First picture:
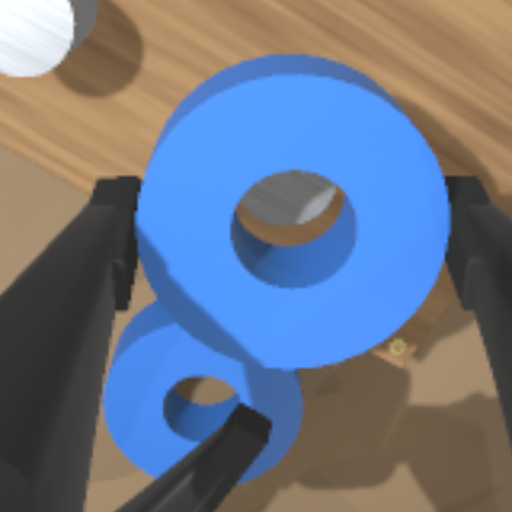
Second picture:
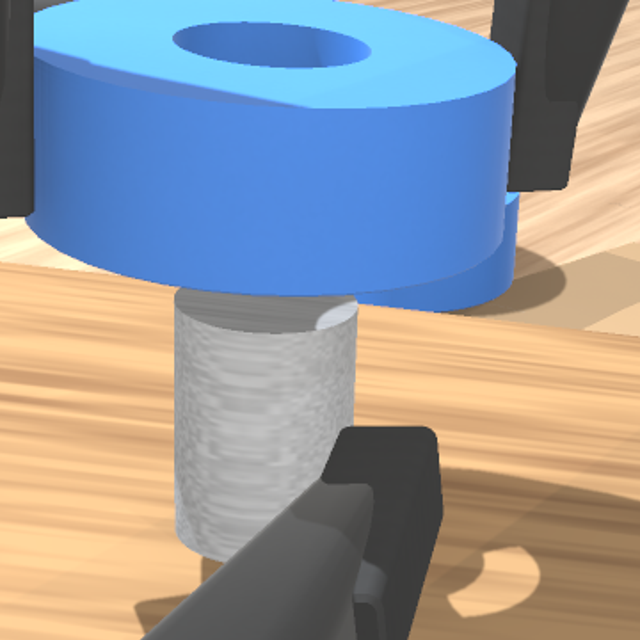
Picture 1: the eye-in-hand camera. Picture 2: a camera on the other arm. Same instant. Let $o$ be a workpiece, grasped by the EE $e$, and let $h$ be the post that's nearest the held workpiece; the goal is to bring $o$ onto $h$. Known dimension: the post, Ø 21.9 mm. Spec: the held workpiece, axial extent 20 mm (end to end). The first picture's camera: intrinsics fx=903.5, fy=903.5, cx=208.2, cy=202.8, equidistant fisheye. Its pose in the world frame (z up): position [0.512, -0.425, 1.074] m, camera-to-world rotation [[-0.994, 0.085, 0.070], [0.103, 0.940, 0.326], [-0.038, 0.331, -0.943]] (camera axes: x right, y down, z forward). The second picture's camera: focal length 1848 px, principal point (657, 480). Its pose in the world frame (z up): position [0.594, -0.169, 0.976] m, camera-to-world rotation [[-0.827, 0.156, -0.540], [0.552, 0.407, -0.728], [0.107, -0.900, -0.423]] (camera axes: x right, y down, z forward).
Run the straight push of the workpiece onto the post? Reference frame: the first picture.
Yes. It's lined up and straight, so push it straight on.
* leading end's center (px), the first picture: (288, 193)
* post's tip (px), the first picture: (285, 176)
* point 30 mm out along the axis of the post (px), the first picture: (292, 228)
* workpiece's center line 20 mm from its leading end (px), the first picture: (294, 230)
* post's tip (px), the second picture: (266, 300)
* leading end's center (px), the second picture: (269, 215)
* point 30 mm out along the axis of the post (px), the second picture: (271, 53)
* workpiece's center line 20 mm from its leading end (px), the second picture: (272, 47)
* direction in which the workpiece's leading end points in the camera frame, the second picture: [-0.11, 0.90, 0.42]
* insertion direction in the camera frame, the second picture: [-0.11, 0.90, 0.42]
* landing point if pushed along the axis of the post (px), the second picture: (267, 300)
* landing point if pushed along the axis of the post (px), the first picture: (286, 176)
